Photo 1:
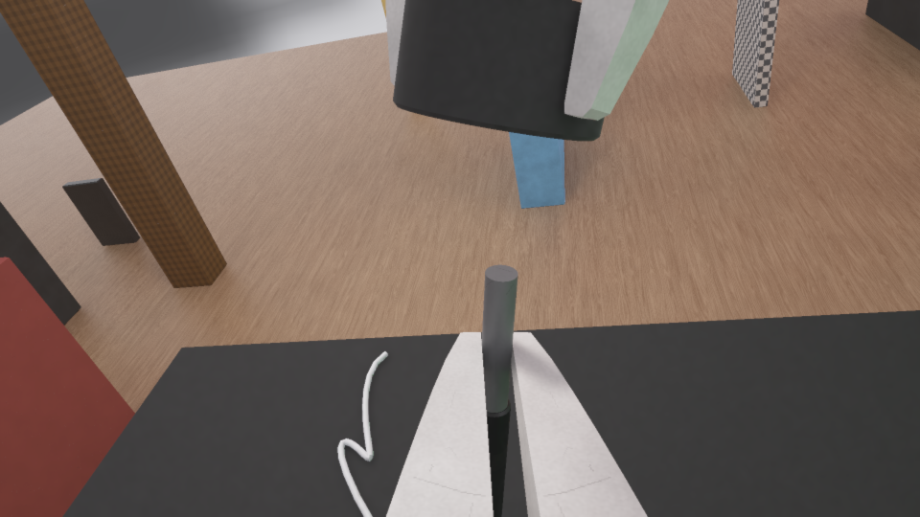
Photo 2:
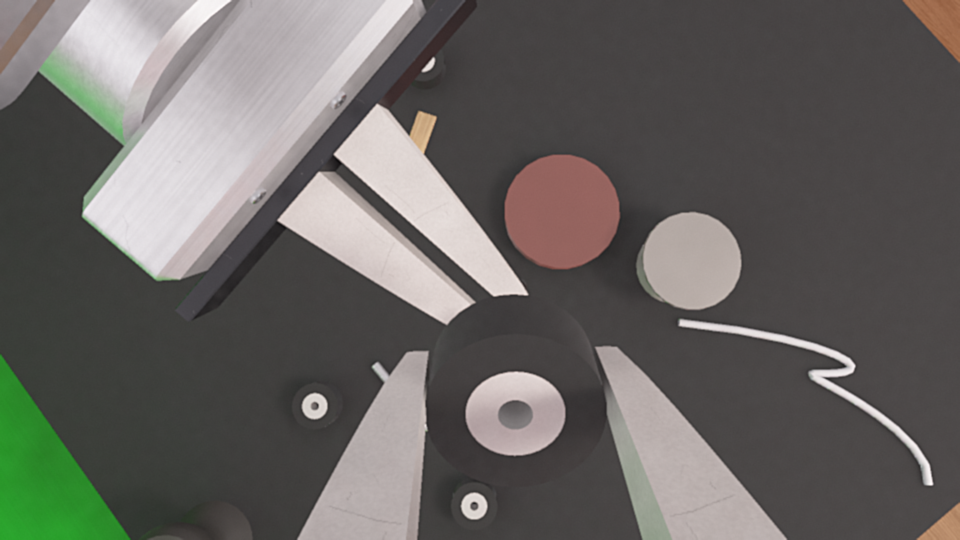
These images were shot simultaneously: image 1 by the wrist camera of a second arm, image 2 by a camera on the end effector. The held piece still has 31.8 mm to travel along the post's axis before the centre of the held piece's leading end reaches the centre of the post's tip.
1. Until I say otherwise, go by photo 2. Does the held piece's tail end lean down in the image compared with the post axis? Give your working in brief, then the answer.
Leading end at [512, 365]
10 mm back along its center line: [513, 389]
If it were straight, that would be at [511, 378]
The difference has a component of 11.0 px down in the image
At about 4.52 px/mm, that's 11.0 / 4.52 = 2.4 mm
Its tail end leans asin(2.4 / 10) = 14° that way, so its leading end points up in the image
=> Yes
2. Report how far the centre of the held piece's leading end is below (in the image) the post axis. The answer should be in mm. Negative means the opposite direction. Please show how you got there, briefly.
Leading end at [512, 365], post at [511, 342]
Gap along the axis ≈ 31.8 mm
Pushed straight on, it lands at [515, 331]
Its miss has a component of 11.1 px up in the image
Scale that way ≈ 3.47 px/mm
Offset = 11.1 / 3.47 = 3.2 mm
=> -3.2
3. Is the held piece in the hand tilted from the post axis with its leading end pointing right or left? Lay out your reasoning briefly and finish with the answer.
Leading end at [512, 365]
10 mm back along its center line: [513, 389]
If it were straight, that would be at [511, 378]
The difference has a component of 2.5 px right
At about 4.7 px/mm, that's 2.5 / 4.7 = 0.5 mm
Its tail end leans asin(0.5 / 10) = 3° that way, so its leading end points left
=> Left
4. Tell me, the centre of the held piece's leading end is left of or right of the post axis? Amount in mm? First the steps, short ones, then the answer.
Leading end at [512, 365], post at [511, 342]
Gap along the axis ≈ 31.8 mm
Pushed straight on, it lands at [515, 331]
Its miss has a component of 3.0 px right
Scale that way ≈ 3.57 px/mm
Offset = 3.0 / 3.57 = 0.8 mm
=> Right, 0.8 mm
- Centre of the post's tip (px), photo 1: [501, 273]
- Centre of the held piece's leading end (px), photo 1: [495, 122]
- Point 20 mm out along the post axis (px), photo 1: [507, 181]
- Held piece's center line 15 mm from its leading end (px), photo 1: [511, 32]
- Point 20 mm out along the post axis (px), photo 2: [510, 363]
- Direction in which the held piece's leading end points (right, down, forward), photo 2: [0.02, -0.38, 0.93]
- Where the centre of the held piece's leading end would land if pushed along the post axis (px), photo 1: [487, 276]
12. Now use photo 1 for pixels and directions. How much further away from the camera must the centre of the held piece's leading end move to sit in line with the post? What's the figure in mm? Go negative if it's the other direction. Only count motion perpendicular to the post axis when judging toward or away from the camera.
1.8
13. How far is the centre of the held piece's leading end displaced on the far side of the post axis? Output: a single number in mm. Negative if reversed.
-1.8
